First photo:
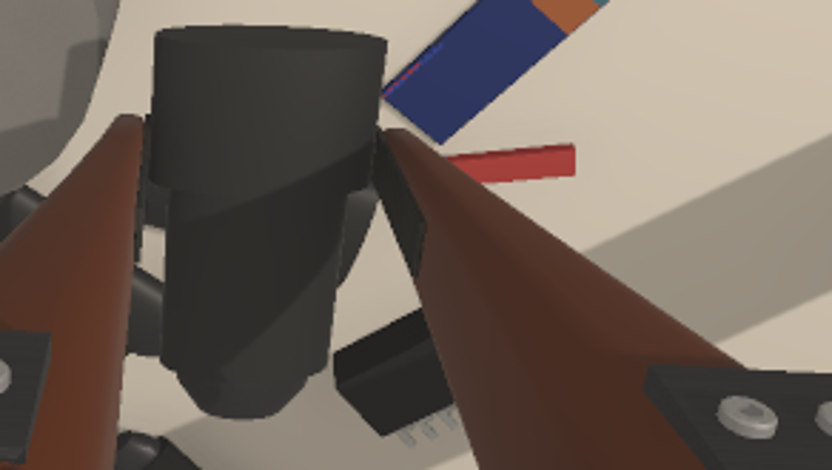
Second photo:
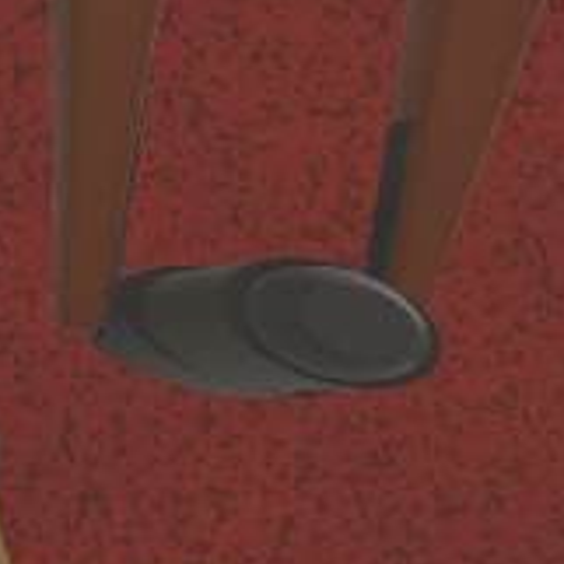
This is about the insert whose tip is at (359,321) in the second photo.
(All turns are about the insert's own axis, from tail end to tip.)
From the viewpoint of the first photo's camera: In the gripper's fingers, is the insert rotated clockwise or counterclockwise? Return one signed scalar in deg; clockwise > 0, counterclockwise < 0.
-5
